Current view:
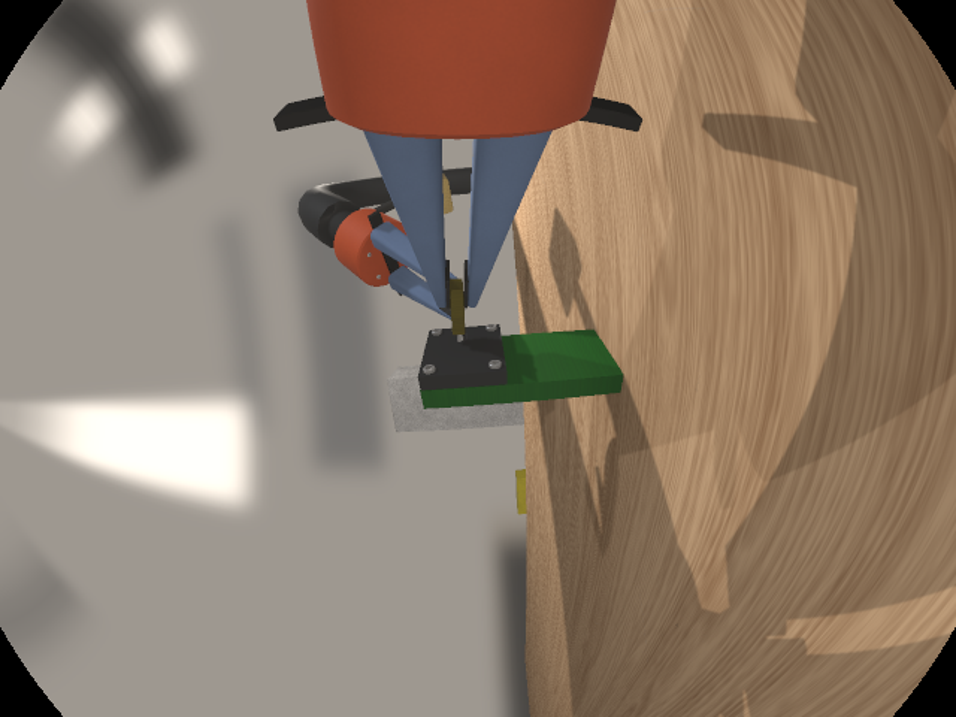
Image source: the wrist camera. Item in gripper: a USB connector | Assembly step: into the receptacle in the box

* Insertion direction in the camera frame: [0.08, 0.85, 0.51]
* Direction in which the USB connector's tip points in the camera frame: [0.01, 0.77, 0.63]
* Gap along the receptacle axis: 2.7 mm
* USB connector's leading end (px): [459, 337]
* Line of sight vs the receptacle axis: 63°
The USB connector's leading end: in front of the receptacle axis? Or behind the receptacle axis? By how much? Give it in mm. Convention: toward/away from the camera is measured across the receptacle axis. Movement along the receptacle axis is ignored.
6.3 mm in front
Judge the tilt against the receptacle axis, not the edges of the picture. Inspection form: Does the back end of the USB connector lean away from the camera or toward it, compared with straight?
The back end leans 9° toward the camera.
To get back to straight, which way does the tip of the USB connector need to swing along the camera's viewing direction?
Toward the camera
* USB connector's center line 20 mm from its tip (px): [457, 308]
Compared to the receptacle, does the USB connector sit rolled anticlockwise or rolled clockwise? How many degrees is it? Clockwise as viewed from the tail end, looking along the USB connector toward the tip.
Can't tell exactly from this view: somewhere between 34° clockwise and 15° anticlockwise. I'd look again from closer, or from another side.
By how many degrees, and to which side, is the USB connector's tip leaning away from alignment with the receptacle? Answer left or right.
3 degrees, left
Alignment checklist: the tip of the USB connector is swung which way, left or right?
left
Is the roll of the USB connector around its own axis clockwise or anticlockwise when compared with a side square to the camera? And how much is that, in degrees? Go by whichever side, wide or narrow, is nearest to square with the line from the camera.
Can't tell exactly from this view: somewhere between 22° clockwise and 28° anticlockwise. I'd look again from closer, or from another side.
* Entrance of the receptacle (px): [462, 336]
